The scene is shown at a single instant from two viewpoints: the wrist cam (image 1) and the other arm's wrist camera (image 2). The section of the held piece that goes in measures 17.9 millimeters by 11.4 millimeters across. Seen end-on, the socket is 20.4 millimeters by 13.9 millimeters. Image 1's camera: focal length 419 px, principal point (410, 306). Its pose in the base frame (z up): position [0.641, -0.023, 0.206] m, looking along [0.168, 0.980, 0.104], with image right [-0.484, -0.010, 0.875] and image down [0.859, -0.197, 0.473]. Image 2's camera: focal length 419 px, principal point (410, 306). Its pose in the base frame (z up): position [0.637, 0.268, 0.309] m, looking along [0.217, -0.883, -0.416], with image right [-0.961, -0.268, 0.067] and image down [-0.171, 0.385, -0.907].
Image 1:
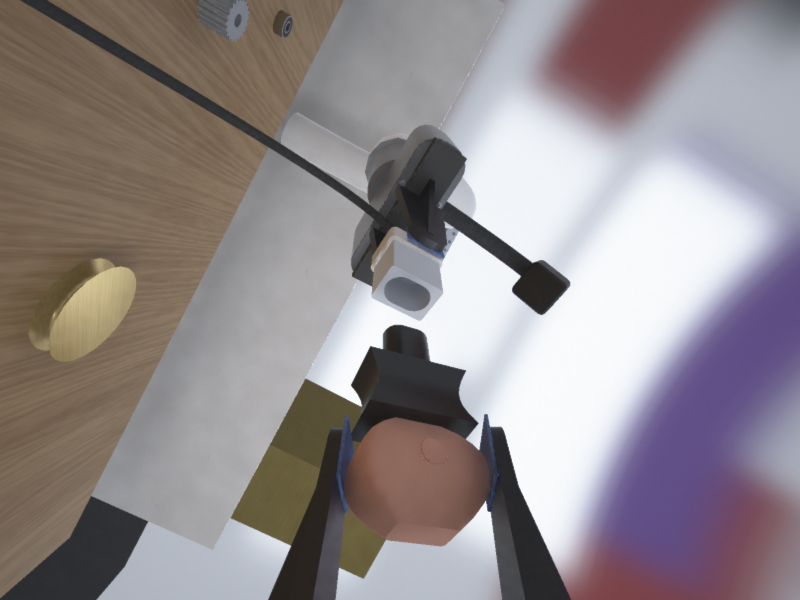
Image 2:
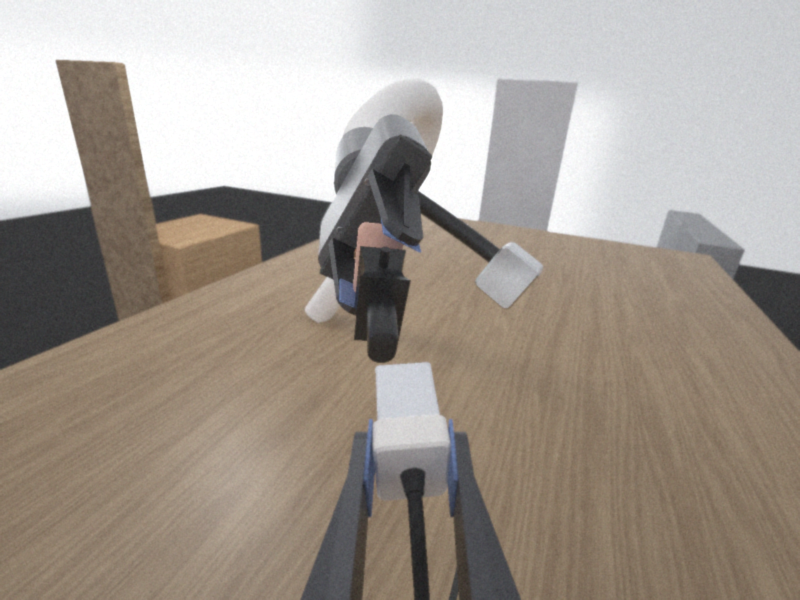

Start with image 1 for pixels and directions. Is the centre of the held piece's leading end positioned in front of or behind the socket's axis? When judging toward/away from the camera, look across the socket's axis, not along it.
behind

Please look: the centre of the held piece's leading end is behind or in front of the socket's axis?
behind

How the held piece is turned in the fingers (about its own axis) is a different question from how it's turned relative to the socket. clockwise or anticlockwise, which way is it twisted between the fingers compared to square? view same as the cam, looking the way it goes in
clockwise

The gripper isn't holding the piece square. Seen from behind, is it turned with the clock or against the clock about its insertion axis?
It's turned with the clock.

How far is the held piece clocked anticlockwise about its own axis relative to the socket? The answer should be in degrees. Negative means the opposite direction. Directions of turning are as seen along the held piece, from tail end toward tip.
9

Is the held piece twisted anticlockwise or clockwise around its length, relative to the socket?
anticlockwise

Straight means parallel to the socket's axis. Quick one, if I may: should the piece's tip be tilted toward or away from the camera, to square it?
Away

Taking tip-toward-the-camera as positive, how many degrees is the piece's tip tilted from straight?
2 degrees
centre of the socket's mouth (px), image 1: (407, 294)
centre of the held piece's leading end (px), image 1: (404, 336)
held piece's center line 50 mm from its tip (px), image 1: (414, 451)
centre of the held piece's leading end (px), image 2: (382, 348)
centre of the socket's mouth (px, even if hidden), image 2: (403, 389)
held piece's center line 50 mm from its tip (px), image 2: (378, 271)
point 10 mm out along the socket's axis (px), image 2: (401, 368)
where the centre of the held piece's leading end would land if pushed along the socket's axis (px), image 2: (385, 385)
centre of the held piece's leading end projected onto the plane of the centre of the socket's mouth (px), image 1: (404, 307)

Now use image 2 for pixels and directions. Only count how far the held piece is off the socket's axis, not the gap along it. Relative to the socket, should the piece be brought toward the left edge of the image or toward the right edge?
It should be brought toward the right edge.

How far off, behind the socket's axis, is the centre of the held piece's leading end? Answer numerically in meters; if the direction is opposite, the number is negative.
-0.0028

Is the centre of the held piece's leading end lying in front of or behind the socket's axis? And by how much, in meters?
in front, 0.0028 m

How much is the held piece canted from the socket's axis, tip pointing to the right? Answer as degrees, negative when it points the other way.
0
